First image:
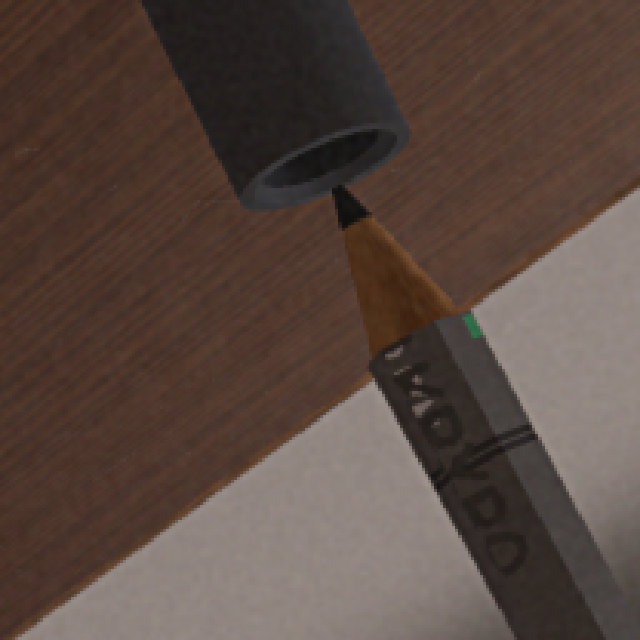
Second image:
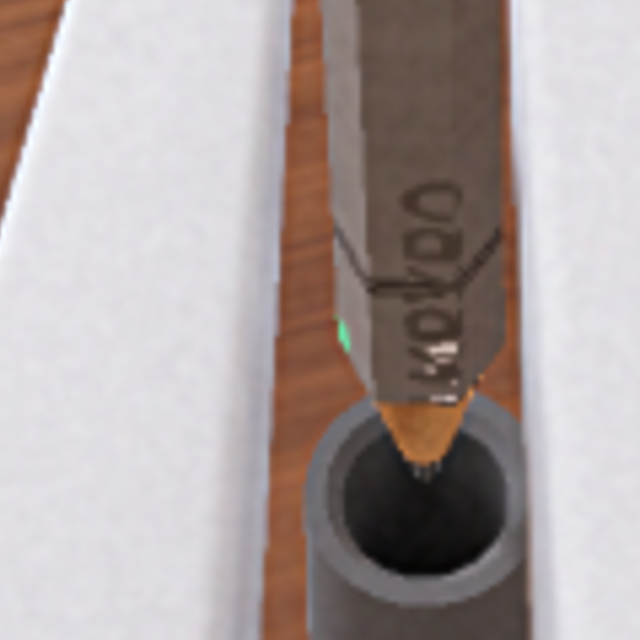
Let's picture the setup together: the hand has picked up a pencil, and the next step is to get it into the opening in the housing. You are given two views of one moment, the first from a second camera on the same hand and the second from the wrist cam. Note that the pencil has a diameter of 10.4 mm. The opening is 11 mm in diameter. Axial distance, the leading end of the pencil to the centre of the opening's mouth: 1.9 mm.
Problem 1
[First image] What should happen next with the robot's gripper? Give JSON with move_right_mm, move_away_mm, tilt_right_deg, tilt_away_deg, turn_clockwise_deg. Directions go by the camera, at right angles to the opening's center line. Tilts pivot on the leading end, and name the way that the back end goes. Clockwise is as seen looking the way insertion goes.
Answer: {"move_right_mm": -0.1, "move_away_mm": -0.1, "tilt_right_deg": -2, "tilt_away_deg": -3, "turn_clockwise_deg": 0}

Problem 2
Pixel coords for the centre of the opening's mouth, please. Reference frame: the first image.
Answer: (326, 167)

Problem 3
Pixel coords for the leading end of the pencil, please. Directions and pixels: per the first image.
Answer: (337, 187)

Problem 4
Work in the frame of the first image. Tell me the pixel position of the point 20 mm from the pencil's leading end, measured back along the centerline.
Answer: (450, 396)

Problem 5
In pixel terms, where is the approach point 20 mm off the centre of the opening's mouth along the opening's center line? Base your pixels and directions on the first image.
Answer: (431, 379)

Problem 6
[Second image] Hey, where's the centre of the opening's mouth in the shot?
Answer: (425, 491)

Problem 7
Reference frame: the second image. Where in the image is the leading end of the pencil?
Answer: (425, 474)

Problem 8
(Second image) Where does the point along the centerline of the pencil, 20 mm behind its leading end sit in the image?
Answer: (419, 286)

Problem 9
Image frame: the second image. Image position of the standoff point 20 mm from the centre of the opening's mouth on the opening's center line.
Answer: (428, 321)

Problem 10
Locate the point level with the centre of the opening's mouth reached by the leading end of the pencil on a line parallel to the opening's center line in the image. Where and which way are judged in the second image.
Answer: (424, 488)

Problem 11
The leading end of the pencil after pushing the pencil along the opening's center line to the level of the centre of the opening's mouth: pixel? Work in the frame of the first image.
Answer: (327, 167)

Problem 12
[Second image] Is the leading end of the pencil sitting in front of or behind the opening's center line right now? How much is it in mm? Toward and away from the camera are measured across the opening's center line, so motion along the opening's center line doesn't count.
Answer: 0 mm
